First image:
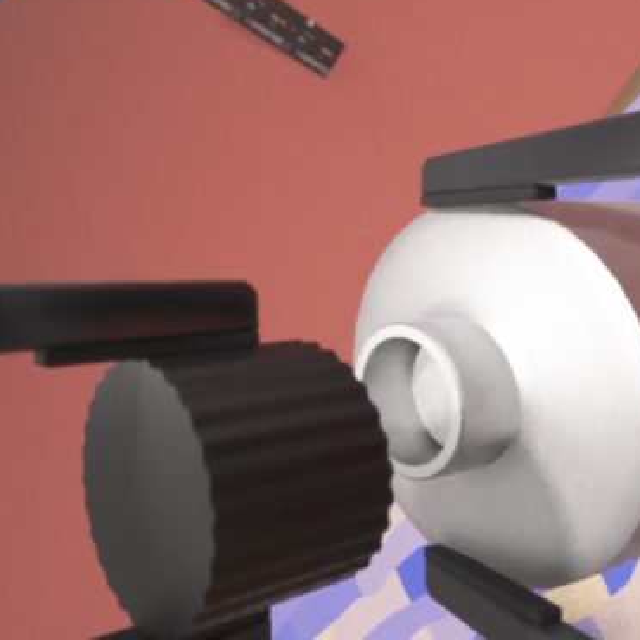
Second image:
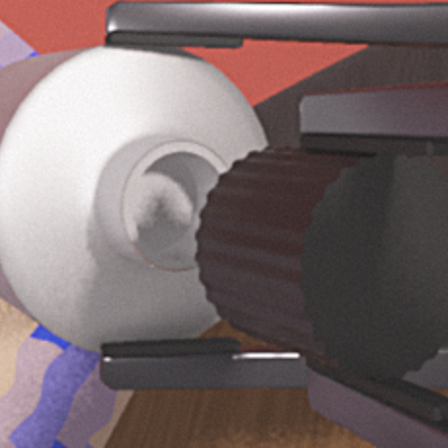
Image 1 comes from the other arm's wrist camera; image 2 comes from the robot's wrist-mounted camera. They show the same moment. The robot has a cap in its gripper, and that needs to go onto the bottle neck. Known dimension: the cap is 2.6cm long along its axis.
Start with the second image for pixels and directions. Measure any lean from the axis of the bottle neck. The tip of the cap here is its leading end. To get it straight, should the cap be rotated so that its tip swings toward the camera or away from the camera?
Away from the camera
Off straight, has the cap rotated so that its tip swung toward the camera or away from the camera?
Toward the camera
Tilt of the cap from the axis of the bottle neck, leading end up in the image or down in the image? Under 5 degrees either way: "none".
none
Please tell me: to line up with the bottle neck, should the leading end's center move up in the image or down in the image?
Up
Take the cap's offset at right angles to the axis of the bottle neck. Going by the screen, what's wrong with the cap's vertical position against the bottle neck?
It's low
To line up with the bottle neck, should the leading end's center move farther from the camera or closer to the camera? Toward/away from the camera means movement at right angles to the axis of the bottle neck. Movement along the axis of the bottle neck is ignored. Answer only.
Closer
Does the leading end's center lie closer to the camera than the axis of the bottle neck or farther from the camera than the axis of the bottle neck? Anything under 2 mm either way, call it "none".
Farther
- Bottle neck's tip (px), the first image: (403, 400)
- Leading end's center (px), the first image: (308, 457)
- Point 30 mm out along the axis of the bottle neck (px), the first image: (244, 427)
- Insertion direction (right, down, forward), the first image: [0.84, -0.01, 0.54]
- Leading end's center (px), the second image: (276, 242)
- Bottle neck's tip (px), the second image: (181, 205)
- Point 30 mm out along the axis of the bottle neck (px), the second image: (270, 223)
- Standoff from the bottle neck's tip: 23.3 mm
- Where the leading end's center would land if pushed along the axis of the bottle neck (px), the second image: (207, 225)
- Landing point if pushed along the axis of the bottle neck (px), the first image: (429, 432)
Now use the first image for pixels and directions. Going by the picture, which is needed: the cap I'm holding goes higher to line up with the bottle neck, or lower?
higher
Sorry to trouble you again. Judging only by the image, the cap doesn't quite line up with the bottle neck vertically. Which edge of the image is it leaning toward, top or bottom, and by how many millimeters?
Bottom, 5.5 mm
